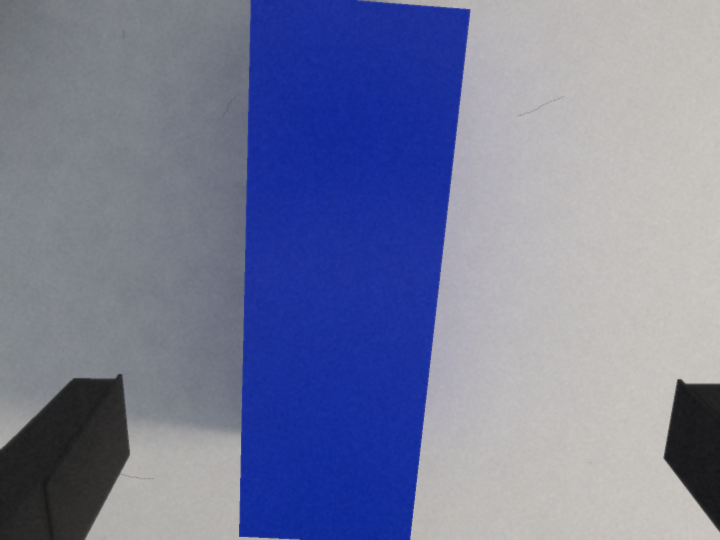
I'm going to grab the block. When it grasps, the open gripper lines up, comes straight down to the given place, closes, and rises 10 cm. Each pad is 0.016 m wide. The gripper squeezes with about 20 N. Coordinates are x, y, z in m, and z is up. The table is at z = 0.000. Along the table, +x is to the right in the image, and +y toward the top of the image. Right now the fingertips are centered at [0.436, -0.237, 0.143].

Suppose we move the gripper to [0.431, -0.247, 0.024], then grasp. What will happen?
It's held firmly, and lifts cleanly.

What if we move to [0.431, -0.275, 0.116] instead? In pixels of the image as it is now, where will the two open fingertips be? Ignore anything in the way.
[159, 504] and [577, 506]
